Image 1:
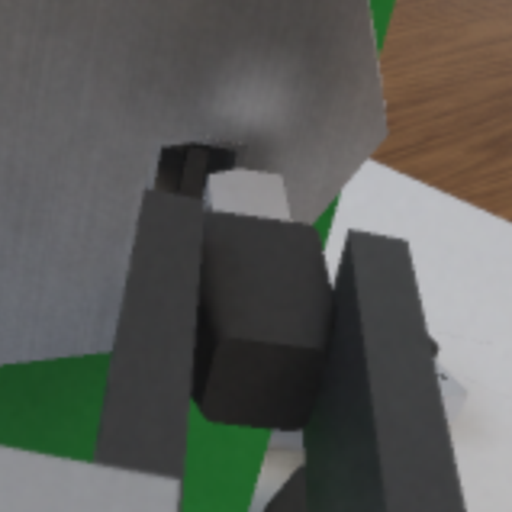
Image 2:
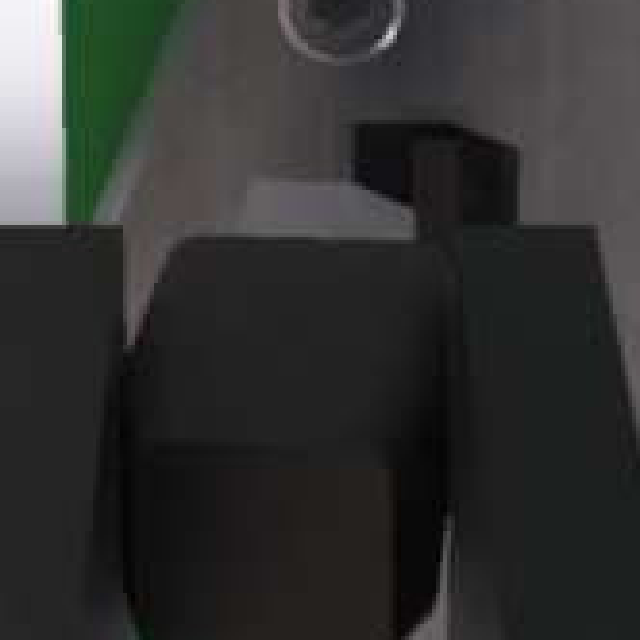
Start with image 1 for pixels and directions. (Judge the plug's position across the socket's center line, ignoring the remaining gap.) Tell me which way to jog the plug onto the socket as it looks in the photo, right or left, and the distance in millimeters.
Left, 4.9 millimeters
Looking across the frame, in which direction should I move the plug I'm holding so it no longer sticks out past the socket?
To the left.
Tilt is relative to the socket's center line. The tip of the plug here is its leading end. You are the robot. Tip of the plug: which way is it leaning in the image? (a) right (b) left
b
